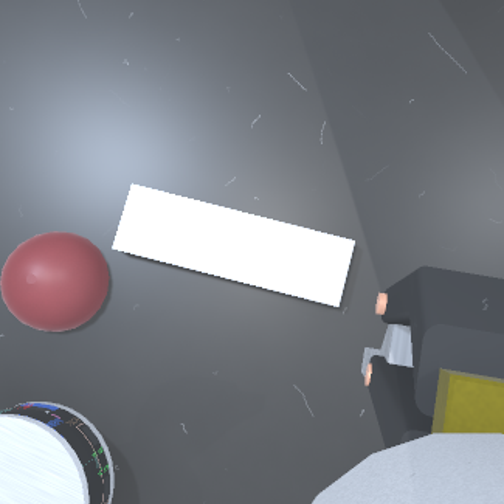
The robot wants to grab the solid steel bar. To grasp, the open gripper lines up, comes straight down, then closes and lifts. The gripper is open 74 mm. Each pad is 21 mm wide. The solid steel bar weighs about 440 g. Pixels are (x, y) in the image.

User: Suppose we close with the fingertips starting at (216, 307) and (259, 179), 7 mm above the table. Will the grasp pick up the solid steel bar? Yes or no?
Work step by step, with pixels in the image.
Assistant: Way in: clear.
The fingers overlap it by 5 mm from their tips.
Width at the pads: 37 mm
Once gripped, the pads press on it head-on.
Weight: about 440 g
Center of mass: (235, 245), 1 mm horizontally from the middle of where it's gripped
The pads can hold that.
Answer: Yes
